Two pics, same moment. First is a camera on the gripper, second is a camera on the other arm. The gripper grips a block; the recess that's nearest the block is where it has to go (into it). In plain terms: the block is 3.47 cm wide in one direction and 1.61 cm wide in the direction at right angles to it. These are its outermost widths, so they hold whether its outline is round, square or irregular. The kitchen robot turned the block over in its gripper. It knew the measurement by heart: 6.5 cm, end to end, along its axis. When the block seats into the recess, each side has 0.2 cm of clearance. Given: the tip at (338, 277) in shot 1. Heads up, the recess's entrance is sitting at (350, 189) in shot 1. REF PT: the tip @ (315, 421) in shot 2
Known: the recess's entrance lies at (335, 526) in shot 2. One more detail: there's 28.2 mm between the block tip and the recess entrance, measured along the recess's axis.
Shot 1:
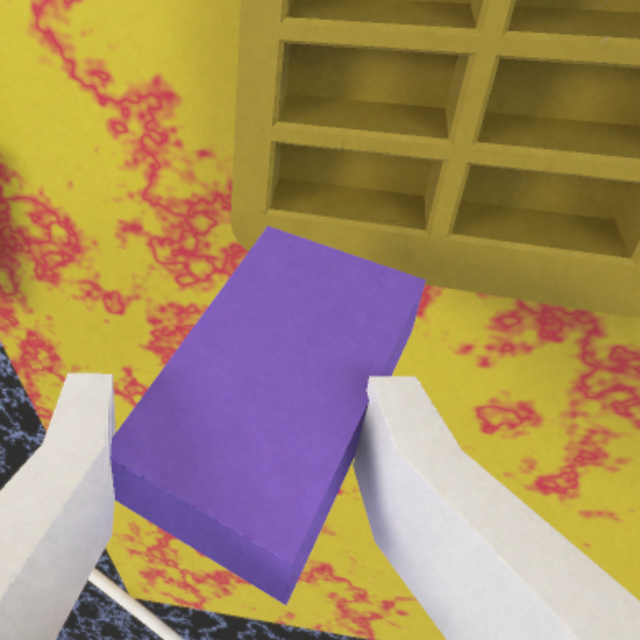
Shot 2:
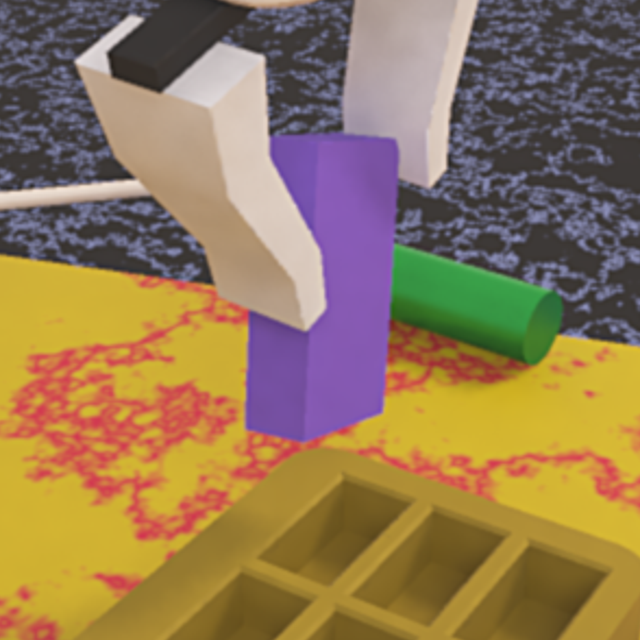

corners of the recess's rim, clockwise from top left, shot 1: (275, 145), (443, 163), (425, 232), (269, 211)
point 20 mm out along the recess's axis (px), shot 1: (345, 236)
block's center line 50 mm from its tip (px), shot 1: (233, 455)
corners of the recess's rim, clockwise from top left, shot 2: (255, 554), (343, 475), (411, 499), (327, 583)
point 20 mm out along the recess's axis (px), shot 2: (335, 457)
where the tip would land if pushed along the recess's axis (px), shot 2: (317, 519)
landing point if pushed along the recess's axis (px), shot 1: (347, 206)
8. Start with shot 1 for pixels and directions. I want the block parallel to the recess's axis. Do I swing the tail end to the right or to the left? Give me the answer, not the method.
right
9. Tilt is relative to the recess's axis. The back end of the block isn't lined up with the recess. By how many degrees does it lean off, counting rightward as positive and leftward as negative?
-17°
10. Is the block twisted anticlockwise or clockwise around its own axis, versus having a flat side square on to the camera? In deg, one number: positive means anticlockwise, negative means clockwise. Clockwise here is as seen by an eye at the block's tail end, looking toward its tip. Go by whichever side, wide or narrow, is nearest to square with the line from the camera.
15
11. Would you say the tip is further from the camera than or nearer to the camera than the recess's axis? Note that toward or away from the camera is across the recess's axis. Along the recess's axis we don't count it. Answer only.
further
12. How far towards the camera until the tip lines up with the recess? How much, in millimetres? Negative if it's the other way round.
5.3
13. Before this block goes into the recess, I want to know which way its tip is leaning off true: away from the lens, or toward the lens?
Toward the lens
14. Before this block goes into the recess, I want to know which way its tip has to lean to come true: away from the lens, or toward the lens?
Away from the lens
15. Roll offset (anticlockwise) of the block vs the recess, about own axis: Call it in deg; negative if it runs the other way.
0
